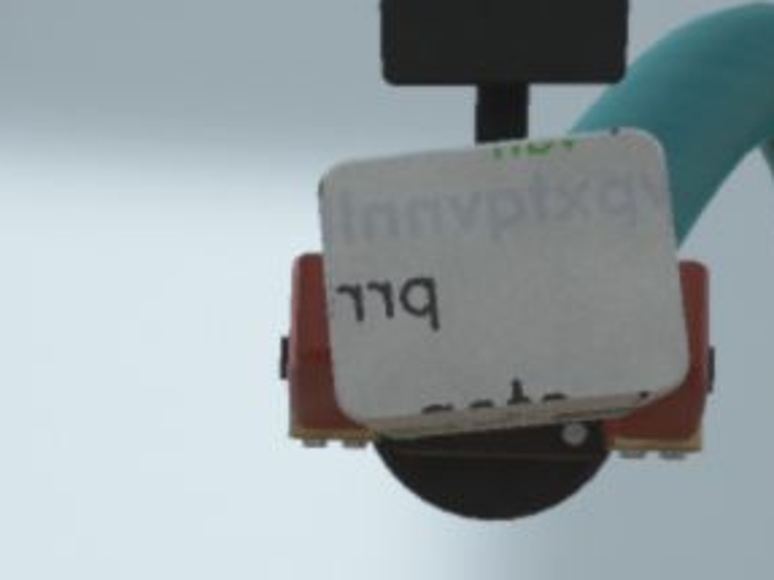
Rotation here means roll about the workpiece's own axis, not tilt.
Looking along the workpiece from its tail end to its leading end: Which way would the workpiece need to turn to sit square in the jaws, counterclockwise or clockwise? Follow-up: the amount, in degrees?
counterclockwise, 7°

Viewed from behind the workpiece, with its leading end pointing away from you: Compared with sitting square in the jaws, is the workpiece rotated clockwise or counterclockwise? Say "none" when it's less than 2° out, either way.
clockwise
